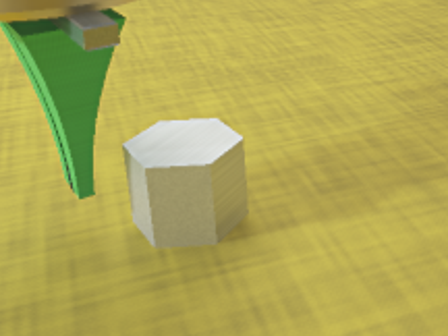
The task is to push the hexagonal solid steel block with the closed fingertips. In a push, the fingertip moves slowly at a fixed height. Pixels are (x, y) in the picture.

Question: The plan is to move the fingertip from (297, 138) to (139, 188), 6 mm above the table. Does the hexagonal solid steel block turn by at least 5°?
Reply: Yes.
